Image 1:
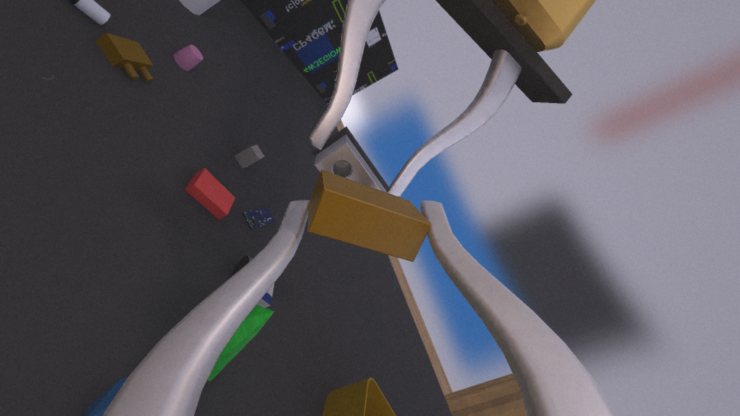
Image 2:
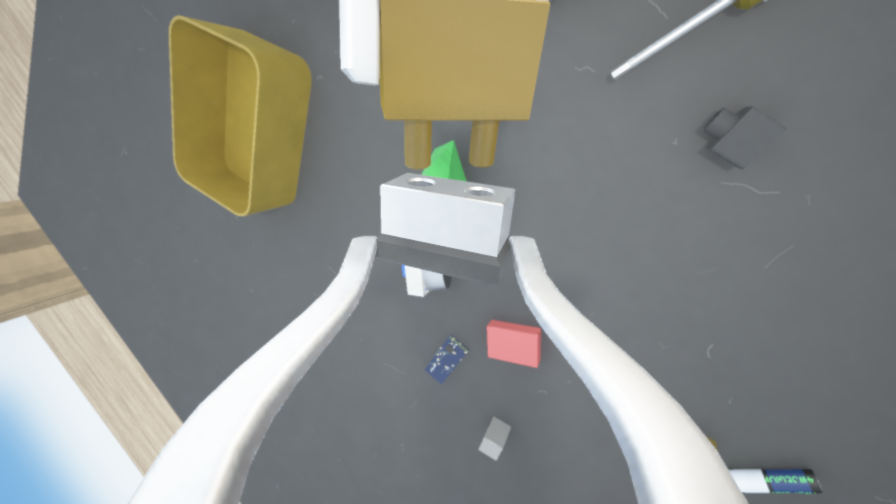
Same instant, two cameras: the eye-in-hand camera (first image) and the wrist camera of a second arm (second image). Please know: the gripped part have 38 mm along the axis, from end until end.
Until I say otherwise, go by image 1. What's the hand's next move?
Tilt the gripped part's back end 6° to the left and 7° away from the viewer, pivoting on its tip. Roll it 33° clockwise, as seen from its back end. Then slide it straight in.
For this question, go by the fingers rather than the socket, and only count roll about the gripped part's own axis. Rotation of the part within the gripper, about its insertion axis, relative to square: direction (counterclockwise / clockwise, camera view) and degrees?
clockwise, 22°
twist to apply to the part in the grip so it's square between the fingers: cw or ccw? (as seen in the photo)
ccw
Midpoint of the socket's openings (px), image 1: [354, 185]
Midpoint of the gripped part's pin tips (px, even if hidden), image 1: [355, 191]
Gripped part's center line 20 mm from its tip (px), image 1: [362, 207]
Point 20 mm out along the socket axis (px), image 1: [356, 206]
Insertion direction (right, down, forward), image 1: [-0.09, -0.46, 0.88]
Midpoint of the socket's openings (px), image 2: [449, 186]
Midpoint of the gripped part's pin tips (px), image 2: [449, 164]
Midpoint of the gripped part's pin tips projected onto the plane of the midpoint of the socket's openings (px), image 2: [448, 186]
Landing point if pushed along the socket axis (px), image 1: [354, 186]
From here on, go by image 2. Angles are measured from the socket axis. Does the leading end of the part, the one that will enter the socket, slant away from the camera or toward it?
away
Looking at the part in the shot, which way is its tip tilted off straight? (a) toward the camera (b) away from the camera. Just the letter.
b
